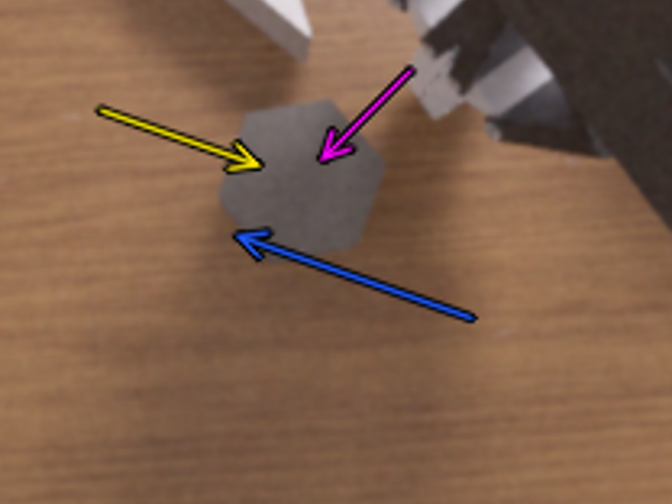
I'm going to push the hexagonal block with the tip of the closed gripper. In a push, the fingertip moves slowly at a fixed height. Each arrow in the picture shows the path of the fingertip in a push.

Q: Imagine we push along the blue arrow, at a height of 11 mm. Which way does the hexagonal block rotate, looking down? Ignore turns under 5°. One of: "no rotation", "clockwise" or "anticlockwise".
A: clockwise
